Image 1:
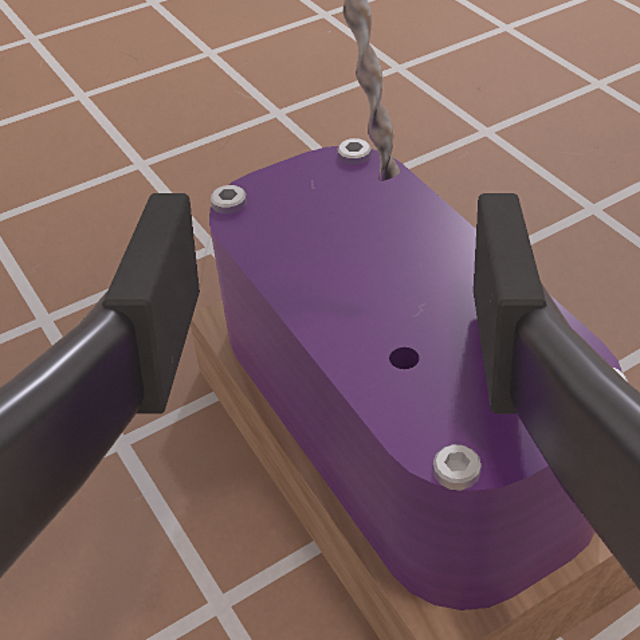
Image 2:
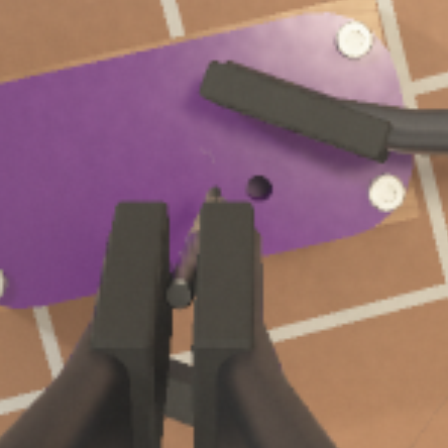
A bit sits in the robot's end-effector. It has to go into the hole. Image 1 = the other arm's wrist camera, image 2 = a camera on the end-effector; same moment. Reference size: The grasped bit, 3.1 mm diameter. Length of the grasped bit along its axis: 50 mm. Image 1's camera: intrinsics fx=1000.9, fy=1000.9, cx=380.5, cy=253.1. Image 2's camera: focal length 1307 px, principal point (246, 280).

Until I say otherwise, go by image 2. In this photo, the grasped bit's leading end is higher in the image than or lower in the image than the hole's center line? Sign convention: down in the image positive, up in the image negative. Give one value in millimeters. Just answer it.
-1
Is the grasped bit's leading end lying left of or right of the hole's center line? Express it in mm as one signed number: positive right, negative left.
-6
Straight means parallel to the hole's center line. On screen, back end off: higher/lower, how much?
Lower, 7°
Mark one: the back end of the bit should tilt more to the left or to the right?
right
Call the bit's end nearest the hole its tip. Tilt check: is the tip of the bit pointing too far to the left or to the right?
right
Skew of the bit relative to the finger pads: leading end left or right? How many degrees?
Right, 3 deg
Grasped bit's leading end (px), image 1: (389, 175)
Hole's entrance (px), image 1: (404, 358)
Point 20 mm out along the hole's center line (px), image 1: (403, 246)
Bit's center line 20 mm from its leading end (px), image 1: (360, 29)
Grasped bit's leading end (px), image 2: (217, 196)
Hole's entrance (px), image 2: (259, 188)
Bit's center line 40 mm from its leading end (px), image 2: (188, 270)
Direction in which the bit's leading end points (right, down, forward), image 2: [0.06, -0.26, 0.97]
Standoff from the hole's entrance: 26 mm
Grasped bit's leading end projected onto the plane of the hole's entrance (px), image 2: (217, 185)
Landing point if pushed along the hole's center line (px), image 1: (391, 325)
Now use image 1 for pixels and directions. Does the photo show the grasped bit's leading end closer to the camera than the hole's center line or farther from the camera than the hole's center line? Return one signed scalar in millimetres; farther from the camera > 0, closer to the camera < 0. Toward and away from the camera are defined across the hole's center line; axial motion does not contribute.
6
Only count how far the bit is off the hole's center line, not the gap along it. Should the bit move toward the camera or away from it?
toward
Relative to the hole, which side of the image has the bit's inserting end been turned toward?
Right
